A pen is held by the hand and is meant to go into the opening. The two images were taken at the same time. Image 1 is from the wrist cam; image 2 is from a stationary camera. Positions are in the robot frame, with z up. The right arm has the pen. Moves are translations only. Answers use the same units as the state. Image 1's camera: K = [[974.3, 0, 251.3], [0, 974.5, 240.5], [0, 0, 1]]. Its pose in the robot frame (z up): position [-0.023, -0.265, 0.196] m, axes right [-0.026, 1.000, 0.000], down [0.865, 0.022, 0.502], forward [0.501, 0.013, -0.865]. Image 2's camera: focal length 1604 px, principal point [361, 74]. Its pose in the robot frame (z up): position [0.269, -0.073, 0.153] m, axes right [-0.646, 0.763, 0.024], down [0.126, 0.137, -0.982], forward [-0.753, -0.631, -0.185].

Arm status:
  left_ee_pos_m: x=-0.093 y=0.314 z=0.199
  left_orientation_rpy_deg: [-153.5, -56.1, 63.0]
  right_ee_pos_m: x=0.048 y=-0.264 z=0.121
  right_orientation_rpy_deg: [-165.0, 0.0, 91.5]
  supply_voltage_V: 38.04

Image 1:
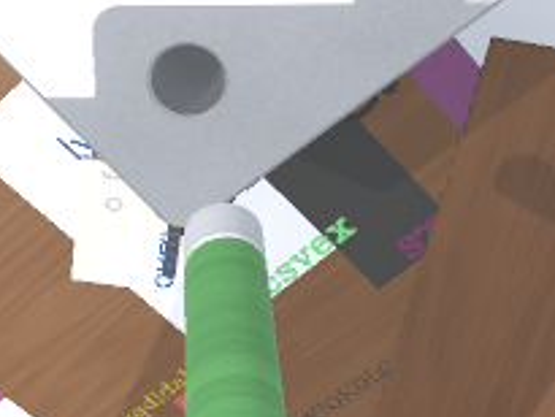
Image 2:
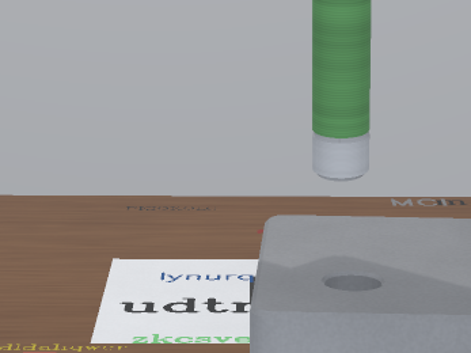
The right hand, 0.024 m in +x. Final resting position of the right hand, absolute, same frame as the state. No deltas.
x=0.072 y=-0.264 z=0.121

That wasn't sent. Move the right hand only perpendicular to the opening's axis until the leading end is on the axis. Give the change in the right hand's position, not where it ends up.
x=-0.012 y=-0.006 z=0.000
